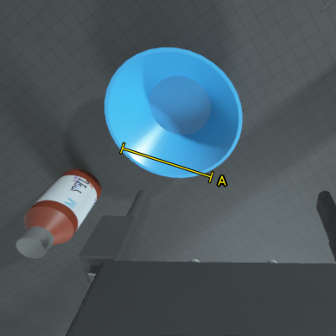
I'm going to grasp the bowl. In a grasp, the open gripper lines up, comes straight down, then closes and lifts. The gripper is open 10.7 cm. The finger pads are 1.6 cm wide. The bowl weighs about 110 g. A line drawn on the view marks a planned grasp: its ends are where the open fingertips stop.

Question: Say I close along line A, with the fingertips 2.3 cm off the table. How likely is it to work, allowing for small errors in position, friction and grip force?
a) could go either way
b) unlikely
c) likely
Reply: b
